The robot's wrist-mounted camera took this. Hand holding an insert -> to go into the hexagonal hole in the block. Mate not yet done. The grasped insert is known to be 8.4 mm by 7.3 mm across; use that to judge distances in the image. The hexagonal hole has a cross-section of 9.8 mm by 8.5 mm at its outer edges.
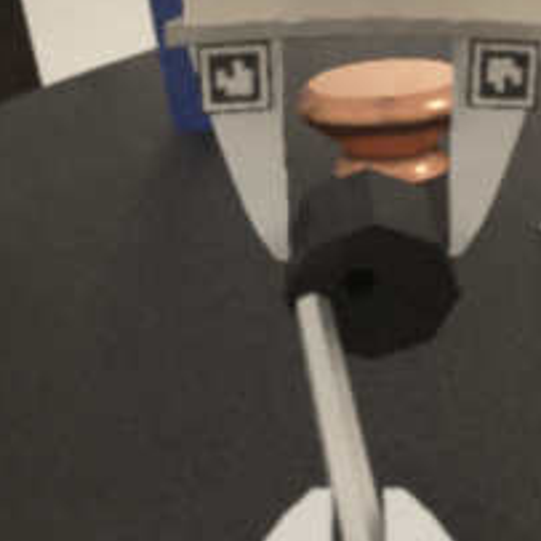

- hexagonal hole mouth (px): [359, 282]
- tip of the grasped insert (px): [312, 307]
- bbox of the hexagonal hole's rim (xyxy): [340, 268, 378, 296]
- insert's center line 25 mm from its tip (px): [328, 383]
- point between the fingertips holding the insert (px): [358, 497]
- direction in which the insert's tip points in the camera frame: [-0.19, -0.72, 0.67]
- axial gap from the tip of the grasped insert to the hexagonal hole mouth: 8.8 mm
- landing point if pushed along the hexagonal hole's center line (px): [312, 284]
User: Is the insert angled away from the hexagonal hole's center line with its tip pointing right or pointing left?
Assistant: left
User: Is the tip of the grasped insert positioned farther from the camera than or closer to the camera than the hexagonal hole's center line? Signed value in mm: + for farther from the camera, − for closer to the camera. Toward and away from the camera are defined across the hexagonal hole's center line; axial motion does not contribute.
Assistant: -0.4
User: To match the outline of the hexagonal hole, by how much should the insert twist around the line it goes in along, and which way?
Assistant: Clockwise, 22°.
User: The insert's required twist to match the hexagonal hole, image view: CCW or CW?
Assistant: CW
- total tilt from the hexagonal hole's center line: 7°
